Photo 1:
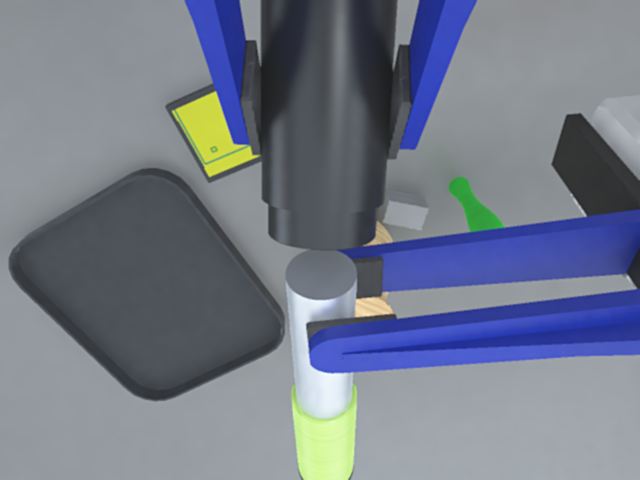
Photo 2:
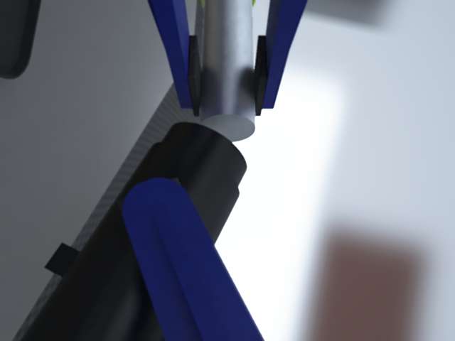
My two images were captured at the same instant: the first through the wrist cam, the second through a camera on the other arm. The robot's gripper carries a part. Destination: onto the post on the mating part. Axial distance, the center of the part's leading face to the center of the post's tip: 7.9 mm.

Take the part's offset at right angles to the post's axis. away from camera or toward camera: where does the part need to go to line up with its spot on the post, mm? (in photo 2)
away from camera, 0.6 mm
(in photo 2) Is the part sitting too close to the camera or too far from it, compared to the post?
Too close
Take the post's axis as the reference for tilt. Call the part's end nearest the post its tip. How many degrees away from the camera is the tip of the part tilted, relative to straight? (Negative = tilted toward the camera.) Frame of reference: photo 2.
4°
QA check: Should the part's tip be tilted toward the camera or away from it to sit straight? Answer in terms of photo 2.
The tip should be tilted 4° toward the camera.
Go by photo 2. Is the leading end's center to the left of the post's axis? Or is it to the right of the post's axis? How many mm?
Left, 5.7 mm
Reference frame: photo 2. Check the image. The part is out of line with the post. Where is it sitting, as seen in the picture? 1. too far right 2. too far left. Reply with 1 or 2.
2
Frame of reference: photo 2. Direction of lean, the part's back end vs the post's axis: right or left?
Left
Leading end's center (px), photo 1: [321, 233]
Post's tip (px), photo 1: [321, 273]
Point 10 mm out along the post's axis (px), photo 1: [320, 243]
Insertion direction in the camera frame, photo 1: [0.02, 0.73, 0.68]
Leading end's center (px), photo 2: [208, 151]
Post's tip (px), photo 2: [227, 129]
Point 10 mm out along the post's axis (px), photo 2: [227, 158]
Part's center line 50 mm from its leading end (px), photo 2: [114, 310]
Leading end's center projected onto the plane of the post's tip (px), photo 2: [208, 128]
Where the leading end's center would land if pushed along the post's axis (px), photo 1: [322, 256]
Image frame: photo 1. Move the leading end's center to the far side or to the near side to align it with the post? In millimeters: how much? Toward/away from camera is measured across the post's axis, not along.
Near side, 5.7 mm
